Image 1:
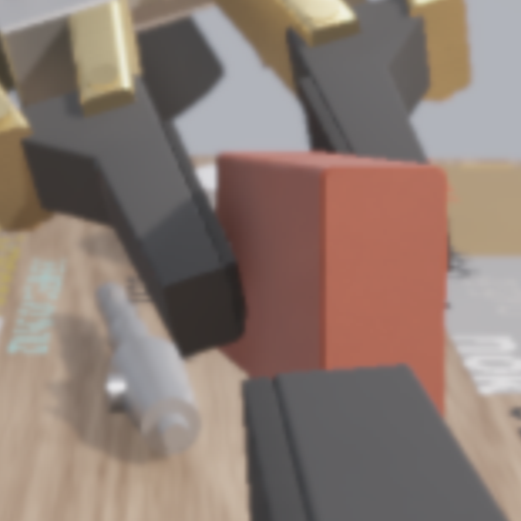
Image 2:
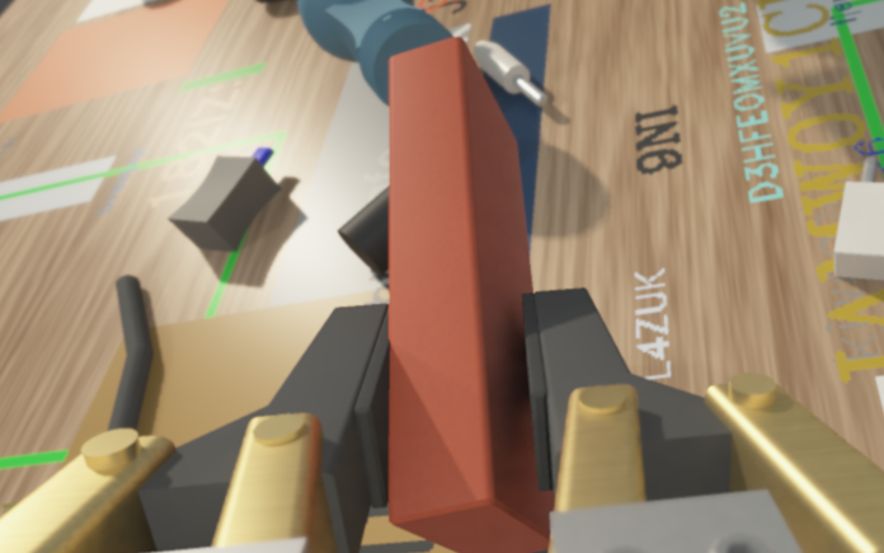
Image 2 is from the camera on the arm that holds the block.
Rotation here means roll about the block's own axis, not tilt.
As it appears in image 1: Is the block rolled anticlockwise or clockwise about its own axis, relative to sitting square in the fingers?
clockwise
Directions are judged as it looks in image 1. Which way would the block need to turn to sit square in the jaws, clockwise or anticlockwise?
anticlockwise
